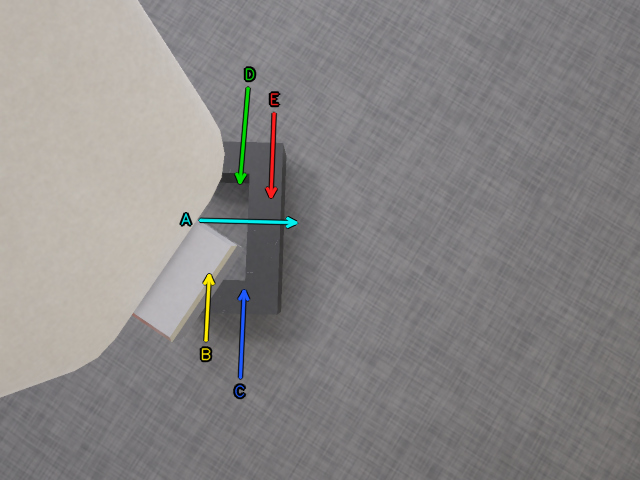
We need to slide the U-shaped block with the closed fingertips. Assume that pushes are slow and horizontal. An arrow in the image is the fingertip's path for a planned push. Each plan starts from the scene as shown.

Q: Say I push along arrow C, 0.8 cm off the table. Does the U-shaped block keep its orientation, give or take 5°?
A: Yes.

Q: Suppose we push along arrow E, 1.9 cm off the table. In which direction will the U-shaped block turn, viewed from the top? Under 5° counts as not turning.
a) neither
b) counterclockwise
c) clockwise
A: c

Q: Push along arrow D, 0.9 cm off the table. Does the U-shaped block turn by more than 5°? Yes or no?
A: No
